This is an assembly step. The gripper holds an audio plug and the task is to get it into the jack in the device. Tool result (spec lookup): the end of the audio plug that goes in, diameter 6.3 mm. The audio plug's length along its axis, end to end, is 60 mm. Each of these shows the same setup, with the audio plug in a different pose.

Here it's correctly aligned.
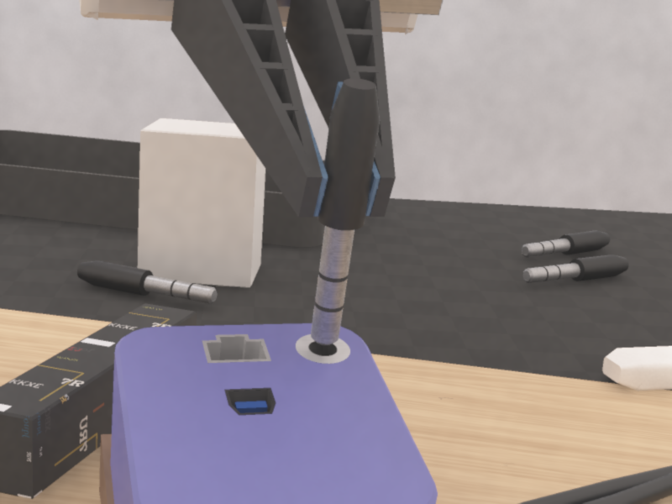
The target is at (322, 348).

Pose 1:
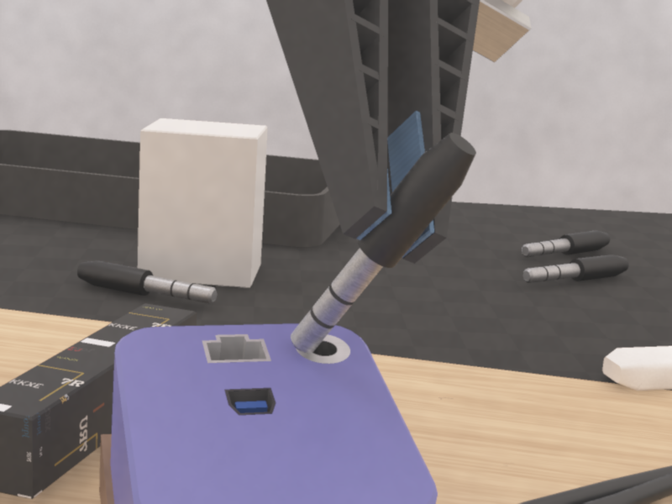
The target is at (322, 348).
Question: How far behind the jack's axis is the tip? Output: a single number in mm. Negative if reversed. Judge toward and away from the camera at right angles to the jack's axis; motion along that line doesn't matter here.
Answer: -1.7

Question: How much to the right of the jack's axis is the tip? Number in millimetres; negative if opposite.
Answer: -5.1

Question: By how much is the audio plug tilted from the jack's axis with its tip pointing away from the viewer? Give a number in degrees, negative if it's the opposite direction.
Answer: 4

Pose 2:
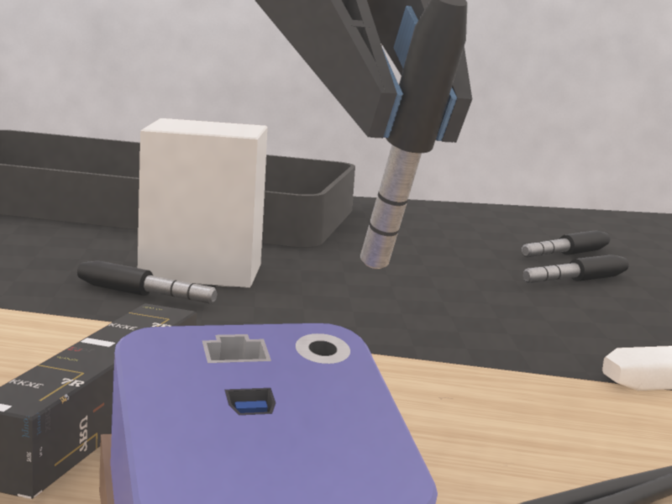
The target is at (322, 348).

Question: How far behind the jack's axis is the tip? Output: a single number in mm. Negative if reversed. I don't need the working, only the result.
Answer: -0.2

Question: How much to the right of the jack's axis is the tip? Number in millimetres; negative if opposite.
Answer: 8.3

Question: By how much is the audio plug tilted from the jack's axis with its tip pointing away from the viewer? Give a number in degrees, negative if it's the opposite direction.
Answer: 5

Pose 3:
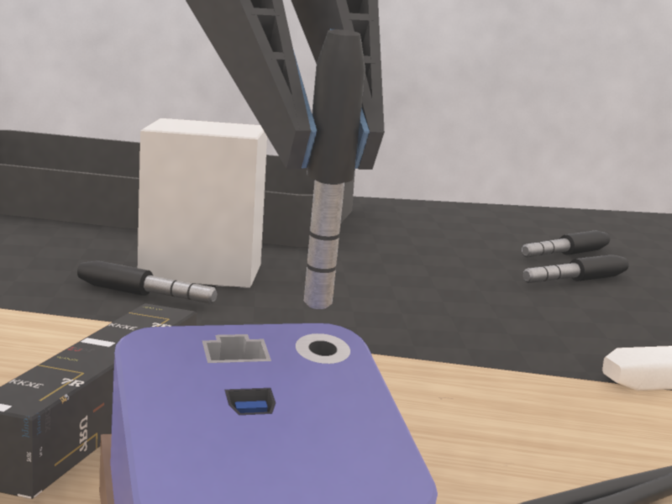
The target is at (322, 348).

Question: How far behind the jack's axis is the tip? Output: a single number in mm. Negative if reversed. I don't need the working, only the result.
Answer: 0.4

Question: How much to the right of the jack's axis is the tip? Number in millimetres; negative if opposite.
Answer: -2.5

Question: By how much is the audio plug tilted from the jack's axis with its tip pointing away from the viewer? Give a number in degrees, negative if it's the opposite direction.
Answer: -6

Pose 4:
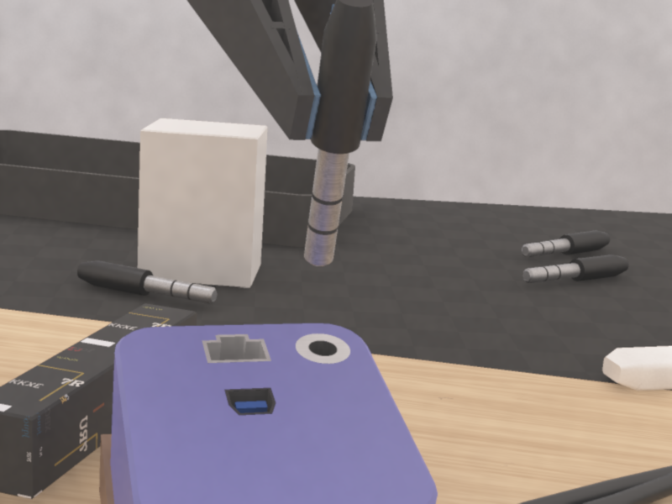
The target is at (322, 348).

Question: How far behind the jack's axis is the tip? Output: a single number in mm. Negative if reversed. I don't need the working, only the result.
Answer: 0.4

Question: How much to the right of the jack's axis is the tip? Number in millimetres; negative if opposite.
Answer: -3.7

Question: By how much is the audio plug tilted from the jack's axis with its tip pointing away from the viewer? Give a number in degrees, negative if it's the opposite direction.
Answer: 9

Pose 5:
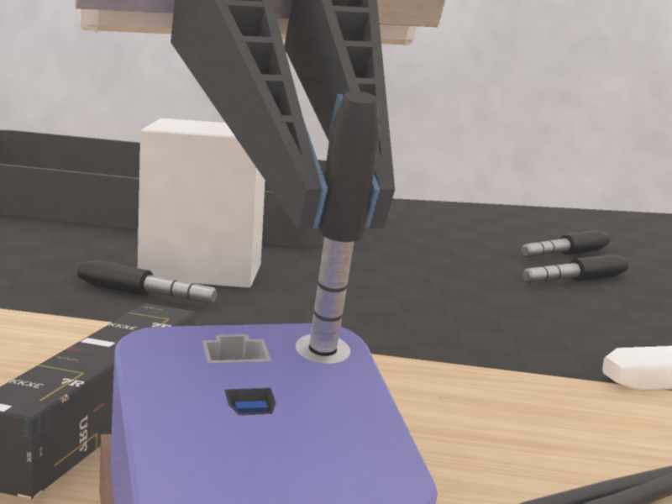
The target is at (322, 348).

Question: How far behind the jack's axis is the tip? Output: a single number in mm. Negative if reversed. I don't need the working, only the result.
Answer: 0.0

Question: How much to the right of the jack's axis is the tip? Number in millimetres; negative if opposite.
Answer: 0.0

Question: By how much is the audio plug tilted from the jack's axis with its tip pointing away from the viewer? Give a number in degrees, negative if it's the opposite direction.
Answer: 2

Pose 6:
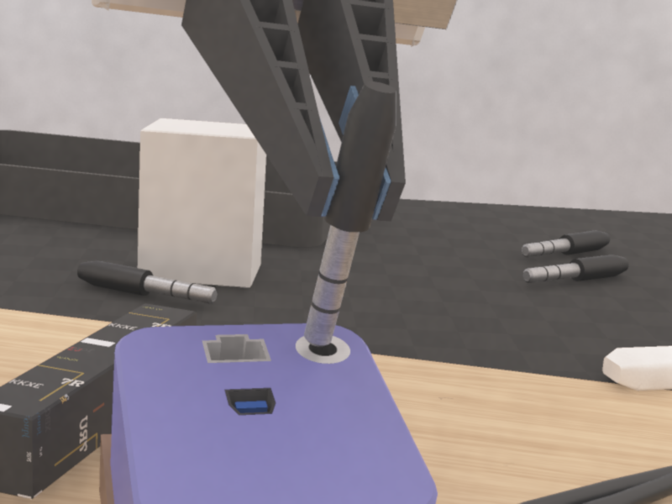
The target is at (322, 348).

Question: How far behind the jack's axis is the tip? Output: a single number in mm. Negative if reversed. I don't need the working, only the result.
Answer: -0.6

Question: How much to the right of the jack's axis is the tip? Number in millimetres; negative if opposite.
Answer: -1.6

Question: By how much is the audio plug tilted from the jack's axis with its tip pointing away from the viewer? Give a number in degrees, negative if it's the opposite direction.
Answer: -2

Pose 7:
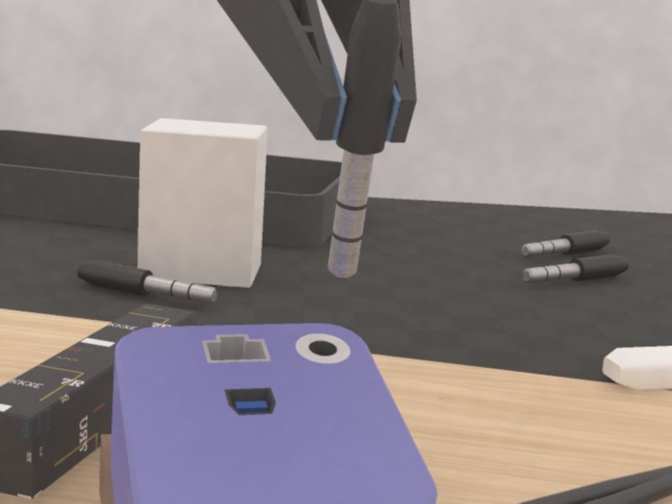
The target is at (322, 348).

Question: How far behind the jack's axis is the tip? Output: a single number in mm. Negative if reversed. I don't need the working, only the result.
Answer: 0.6

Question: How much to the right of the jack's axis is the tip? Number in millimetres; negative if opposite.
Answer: 1.8

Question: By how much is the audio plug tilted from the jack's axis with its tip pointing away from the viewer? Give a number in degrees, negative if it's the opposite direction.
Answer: 0
